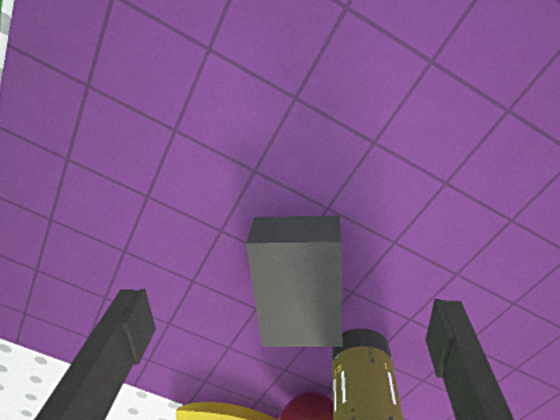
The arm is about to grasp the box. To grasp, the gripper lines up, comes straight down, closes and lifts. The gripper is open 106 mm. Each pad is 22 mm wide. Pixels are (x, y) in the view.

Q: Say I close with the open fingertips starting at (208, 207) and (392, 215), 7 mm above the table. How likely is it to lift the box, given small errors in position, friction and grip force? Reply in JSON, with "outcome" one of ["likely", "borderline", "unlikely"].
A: {"outcome": "borderline"}
